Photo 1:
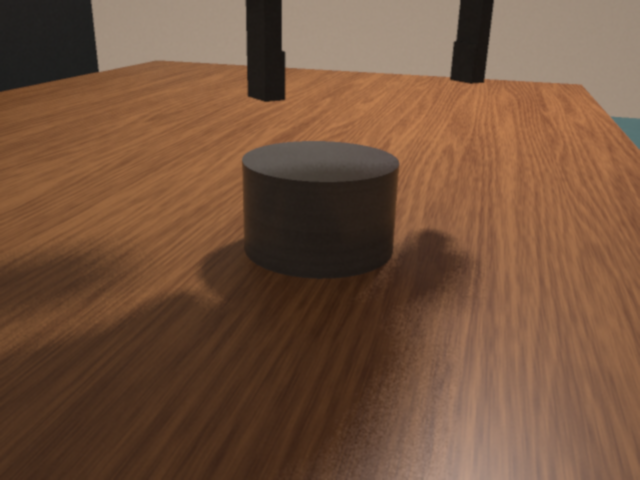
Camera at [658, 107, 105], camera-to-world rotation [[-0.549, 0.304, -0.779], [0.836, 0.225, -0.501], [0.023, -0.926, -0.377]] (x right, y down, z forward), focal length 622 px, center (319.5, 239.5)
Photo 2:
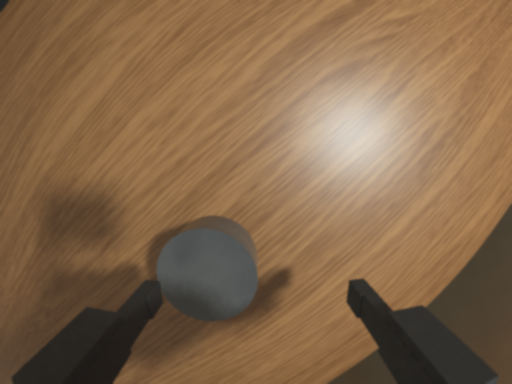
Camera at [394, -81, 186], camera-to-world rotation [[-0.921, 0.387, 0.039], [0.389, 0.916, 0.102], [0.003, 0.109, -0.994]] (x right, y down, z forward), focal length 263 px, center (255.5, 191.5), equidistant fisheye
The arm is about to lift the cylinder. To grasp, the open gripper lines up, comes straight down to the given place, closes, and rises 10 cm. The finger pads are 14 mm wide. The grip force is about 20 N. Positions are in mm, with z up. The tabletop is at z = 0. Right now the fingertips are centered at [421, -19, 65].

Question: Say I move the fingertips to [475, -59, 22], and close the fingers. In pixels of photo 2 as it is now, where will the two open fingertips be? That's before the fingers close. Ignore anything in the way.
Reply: [98, 237] and [229, 242]

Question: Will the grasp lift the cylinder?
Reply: No

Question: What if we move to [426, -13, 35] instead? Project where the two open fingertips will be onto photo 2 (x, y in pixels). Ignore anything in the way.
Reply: [173, 281] and [326, 281]

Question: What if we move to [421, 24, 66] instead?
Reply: [198, 352] and [364, 345]

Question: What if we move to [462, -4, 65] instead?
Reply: [121, 328] and [286, 339]

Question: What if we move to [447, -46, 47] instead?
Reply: [117, 252] and [280, 257]

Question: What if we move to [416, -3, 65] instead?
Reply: [183, 314] and [362, 310]

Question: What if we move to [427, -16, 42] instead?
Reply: [167, 282] and [327, 282]

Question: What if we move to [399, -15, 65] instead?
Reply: [199, 287] and [383, 280]

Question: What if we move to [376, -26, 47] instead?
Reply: [233, 243] and [397, 237]
